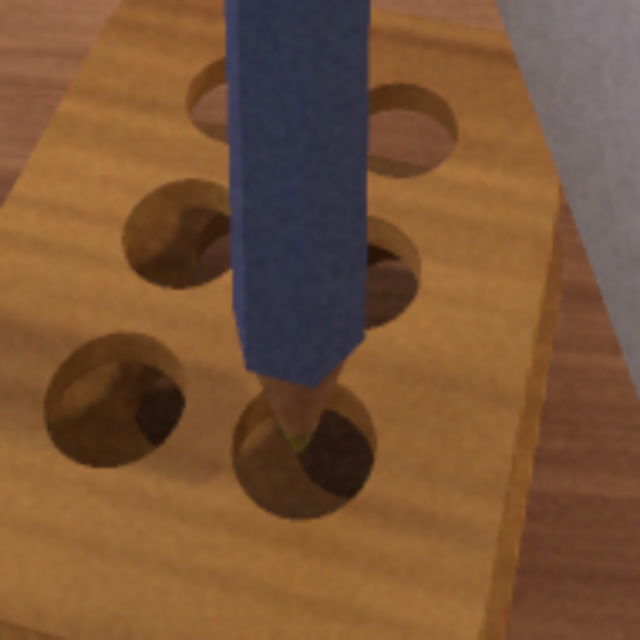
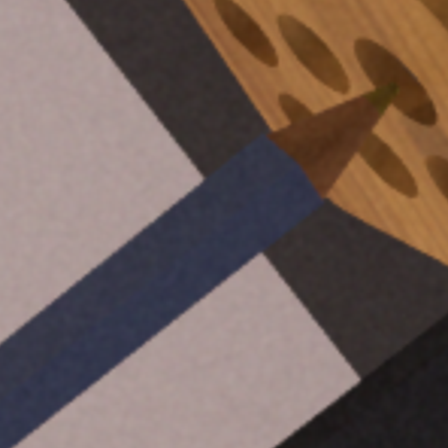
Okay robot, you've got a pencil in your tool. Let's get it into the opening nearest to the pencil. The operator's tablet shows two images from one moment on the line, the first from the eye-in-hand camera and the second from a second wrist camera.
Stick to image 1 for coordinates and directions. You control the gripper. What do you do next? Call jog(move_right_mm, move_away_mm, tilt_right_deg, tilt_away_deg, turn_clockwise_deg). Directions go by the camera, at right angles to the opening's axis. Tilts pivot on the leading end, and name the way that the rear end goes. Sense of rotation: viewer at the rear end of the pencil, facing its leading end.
jog(0.4, 0.2, 0, 0, 0)
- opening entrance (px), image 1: x=304, y=445
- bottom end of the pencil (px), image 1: x=299, y=445
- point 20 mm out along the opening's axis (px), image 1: x=301, y=240
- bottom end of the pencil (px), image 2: x=396, y=86
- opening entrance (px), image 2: x=394, y=82
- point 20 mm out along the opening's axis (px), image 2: x=220, y=221
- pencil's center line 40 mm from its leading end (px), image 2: x=53, y=358
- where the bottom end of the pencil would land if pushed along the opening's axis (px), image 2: x=397, y=85
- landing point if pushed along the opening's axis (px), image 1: x=299, y=447
